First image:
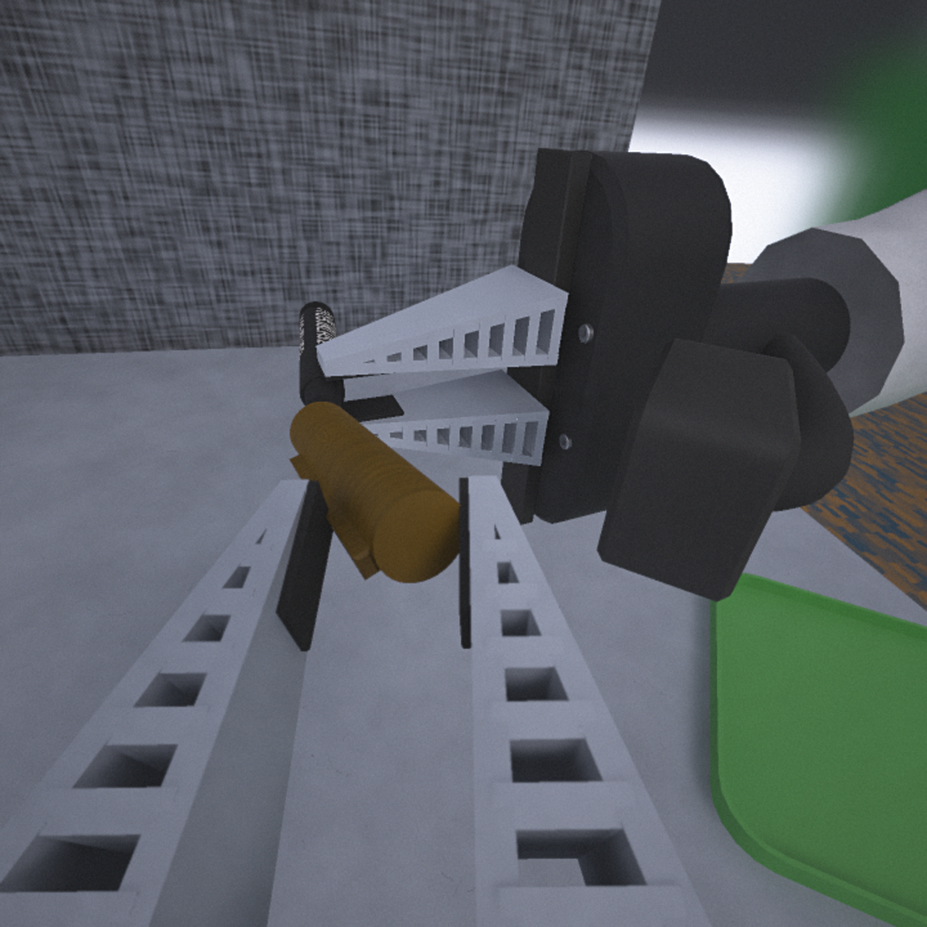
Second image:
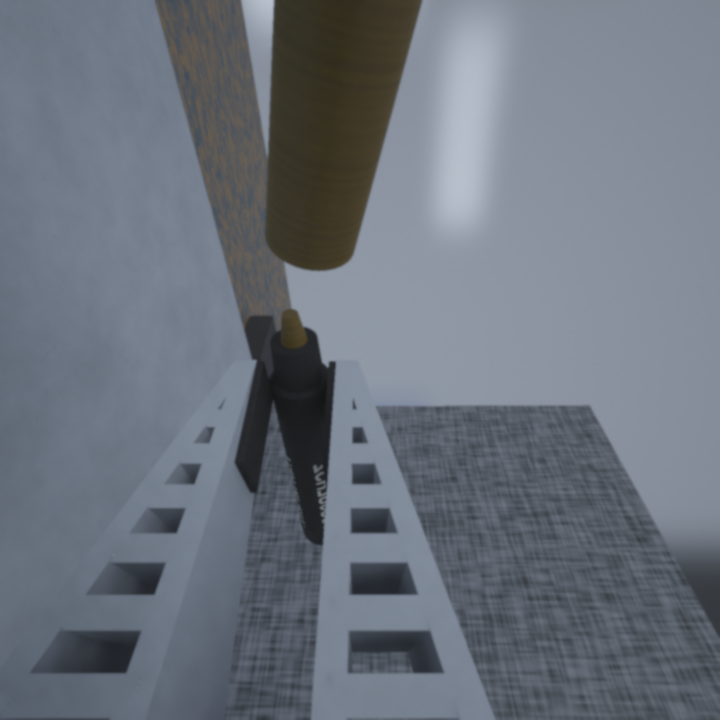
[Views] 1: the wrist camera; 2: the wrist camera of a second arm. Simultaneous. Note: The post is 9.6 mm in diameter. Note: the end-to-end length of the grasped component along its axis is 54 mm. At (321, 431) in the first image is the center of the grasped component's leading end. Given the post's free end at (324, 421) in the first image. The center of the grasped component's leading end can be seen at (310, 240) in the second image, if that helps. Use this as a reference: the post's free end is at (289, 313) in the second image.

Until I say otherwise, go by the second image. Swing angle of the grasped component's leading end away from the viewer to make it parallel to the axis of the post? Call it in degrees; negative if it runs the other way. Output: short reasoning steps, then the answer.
If it were straight, the grasped component would be seen about 66° from end-on
It's seen about 51° from end-on
Its tail end leans 66 - 51 = 15° toward the viewer, so its leading end points away from the viewer
So: -15
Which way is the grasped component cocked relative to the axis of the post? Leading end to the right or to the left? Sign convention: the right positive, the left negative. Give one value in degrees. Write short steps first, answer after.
Leading end at (310, 240)
20 mm back along its center line: (333, 96)
If it were straight, that would be at (294, 79)
The difference has a component of 33.5 px to the right
At about 8.74 px/mm, that's 33.5 / 8.74 = 3.8 mm
Its tail end leans asin(3.8 / 20) = 11° that way, so its leading end points to the left
So: -11
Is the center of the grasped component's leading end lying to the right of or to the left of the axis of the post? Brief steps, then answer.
Leading end at (310, 240), post at (289, 313)
Gap along the axis ≈ 12.7 mm
Pushed straight on, it lands at (318, 310)
Its miss has a component of 28.3 px to the right
Scale that way ≈ 5.88 px/mm
Offset = 28.3 / 5.88 = 4.8 mm
So: right
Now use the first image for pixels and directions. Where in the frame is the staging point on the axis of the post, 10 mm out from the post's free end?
(326, 442)
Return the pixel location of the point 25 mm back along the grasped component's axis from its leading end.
(355, 467)
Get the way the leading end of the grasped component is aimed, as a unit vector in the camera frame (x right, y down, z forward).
[-0.48, -0.31, 0.82]
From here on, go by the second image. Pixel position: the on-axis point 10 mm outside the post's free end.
(281, 259)
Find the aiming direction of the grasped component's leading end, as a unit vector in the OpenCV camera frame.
[-0.22, 0.56, 0.80]
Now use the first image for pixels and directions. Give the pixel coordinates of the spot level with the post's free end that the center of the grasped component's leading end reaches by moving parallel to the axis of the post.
(319, 404)
